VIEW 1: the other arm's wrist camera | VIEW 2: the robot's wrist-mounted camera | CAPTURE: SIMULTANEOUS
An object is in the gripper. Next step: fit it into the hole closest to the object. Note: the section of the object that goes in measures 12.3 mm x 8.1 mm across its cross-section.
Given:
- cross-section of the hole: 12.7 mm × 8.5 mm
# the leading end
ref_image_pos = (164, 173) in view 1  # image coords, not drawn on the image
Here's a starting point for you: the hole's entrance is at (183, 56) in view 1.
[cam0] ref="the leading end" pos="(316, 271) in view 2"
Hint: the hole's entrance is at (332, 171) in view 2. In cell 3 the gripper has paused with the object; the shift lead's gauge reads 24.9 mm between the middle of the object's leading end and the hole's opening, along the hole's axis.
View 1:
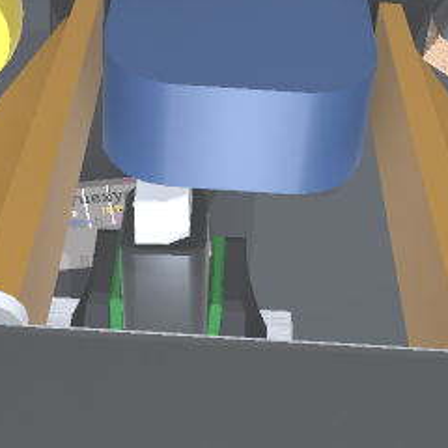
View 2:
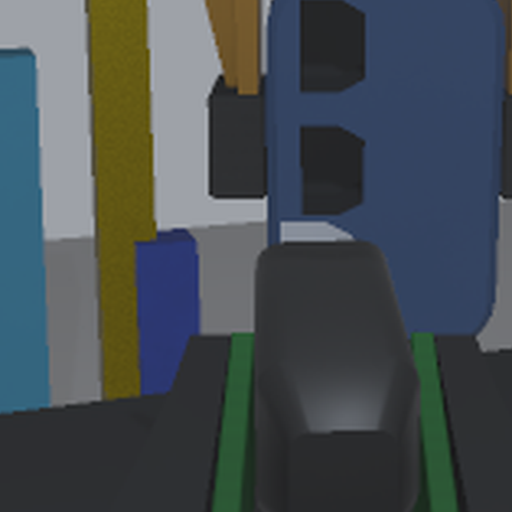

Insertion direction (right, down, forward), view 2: [0.00, -0.21, 0.98]
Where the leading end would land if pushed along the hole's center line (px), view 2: (317, 194)
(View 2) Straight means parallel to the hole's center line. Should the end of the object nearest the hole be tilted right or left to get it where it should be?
right
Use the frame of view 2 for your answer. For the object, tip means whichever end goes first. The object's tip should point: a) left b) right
b
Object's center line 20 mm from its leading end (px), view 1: (166, 266)
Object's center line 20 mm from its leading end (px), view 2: (327, 358)
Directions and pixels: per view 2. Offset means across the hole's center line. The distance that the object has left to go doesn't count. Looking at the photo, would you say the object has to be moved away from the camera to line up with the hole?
No
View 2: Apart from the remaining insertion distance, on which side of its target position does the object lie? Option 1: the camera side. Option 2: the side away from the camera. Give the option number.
2
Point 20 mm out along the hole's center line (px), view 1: (177, 165)
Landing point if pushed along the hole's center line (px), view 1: (170, 41)
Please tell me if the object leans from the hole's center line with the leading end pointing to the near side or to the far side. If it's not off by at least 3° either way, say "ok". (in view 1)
ok
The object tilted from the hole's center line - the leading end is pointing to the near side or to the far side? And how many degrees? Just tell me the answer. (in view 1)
0°
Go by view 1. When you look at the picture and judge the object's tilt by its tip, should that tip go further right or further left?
The tip should go further right.
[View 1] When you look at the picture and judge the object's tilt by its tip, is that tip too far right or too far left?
The tip is too far left.
